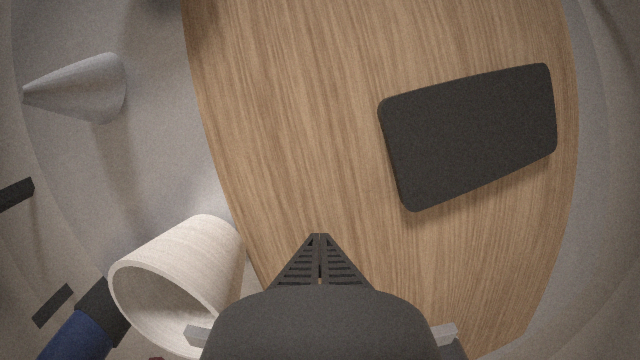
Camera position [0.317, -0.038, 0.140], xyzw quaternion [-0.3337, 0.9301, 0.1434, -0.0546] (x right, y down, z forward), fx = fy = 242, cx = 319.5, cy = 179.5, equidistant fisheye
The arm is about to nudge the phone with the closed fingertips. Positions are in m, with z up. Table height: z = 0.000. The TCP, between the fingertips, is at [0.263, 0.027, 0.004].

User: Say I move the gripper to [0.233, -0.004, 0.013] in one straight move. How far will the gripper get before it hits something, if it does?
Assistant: All the way
